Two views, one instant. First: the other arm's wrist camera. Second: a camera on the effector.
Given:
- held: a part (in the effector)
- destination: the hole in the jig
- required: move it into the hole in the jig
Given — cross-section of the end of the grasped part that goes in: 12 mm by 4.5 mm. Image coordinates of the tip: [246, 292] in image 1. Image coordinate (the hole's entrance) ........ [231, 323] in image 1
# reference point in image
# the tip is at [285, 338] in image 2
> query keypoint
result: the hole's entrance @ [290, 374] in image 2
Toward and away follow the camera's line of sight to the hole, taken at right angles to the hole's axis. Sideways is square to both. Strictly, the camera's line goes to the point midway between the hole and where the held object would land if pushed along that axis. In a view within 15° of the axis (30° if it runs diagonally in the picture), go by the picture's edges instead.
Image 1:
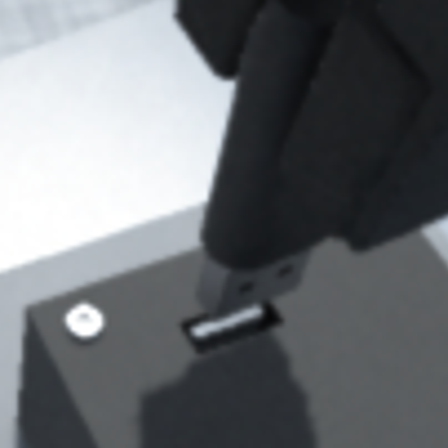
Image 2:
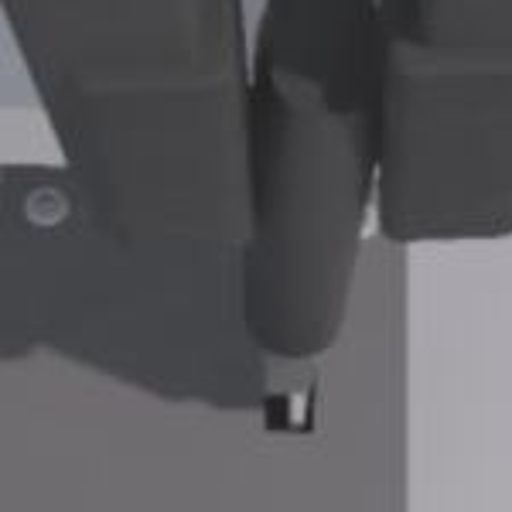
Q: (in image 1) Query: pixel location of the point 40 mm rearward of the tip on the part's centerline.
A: [325, 43]
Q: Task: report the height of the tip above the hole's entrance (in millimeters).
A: 8.1 mm
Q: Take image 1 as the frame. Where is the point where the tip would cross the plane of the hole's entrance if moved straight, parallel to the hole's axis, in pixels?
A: [233, 329]
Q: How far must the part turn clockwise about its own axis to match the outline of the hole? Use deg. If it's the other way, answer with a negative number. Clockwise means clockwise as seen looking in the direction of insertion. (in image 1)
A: 3
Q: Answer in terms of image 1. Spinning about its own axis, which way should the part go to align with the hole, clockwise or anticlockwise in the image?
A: It should go clockwise.
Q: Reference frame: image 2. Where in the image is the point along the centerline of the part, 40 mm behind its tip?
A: [316, 93]
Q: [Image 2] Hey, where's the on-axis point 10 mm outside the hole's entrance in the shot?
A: [296, 333]
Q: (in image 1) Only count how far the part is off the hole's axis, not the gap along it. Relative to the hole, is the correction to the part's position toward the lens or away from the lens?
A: Away from the lens
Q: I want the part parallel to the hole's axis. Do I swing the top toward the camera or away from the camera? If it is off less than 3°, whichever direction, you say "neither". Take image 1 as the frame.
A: neither
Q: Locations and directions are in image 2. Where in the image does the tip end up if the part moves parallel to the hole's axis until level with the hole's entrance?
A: [281, 371]
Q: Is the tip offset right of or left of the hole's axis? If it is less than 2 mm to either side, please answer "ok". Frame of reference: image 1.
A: ok
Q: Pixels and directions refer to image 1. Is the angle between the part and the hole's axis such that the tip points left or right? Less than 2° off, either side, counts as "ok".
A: ok
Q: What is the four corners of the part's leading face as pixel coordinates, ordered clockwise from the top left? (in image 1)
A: [193, 296], [278, 261], [298, 289], [213, 325]
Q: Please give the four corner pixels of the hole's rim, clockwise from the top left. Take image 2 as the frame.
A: [267, 317], [316, 319], [314, 433], [263, 431]
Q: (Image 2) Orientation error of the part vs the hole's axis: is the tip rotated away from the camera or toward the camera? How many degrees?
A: Toward, 1°
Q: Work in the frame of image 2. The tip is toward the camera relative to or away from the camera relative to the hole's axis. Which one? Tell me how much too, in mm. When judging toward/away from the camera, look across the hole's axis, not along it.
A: Away, 0.2 mm
